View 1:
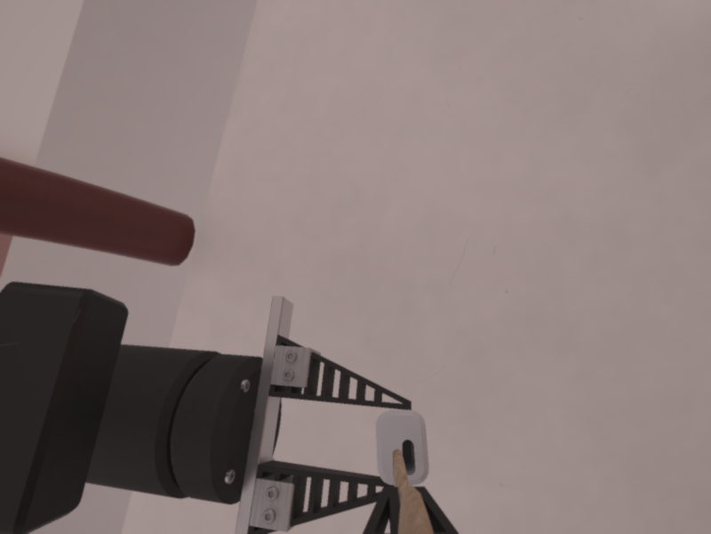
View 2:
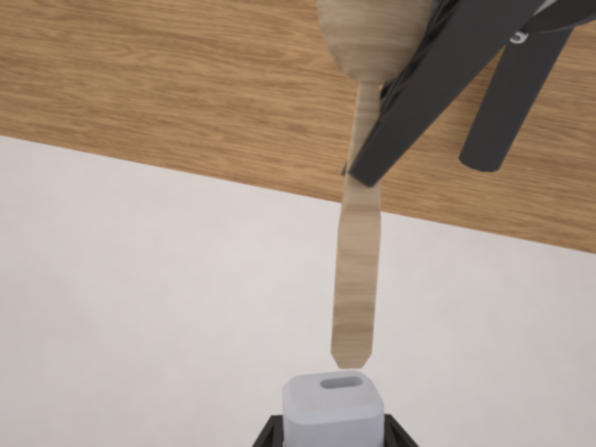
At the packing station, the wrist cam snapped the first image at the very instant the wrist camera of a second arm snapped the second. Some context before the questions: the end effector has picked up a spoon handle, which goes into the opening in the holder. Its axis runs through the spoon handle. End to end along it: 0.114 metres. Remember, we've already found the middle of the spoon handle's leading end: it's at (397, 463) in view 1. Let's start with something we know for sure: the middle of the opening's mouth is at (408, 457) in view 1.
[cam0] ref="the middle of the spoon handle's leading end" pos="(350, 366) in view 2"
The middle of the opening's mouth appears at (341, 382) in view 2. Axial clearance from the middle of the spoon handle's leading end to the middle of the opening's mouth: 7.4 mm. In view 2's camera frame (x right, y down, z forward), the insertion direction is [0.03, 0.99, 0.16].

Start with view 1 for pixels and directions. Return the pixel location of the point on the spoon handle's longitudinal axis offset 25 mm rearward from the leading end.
(400, 480)
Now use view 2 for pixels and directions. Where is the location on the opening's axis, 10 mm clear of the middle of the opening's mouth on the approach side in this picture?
(341, 349)
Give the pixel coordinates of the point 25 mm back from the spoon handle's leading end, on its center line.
(356, 276)
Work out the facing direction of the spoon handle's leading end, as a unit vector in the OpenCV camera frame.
[-0.04, 0.99, 0.13]
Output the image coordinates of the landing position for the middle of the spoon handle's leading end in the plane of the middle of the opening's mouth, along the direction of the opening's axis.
(350, 391)
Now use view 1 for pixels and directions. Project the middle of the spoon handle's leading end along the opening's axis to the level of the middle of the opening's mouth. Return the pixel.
(397, 461)
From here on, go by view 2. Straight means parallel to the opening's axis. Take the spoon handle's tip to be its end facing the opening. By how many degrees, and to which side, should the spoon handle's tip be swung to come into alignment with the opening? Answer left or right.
4 degrees, right
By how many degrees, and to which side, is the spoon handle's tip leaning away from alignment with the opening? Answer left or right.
4 degrees, left
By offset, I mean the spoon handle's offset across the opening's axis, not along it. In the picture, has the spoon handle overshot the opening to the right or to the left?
It has overshot to the right.
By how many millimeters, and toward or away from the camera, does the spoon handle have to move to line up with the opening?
3.9 mm away from the camera.
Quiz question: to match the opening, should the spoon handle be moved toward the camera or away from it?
Away from it
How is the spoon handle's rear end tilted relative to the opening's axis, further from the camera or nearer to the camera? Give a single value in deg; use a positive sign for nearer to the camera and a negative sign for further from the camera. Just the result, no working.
-2
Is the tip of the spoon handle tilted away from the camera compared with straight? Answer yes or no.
no
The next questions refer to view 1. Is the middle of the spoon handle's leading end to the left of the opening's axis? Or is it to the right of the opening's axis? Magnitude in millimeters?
4.3 mm left
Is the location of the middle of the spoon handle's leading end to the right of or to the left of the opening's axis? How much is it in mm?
4.3 mm left
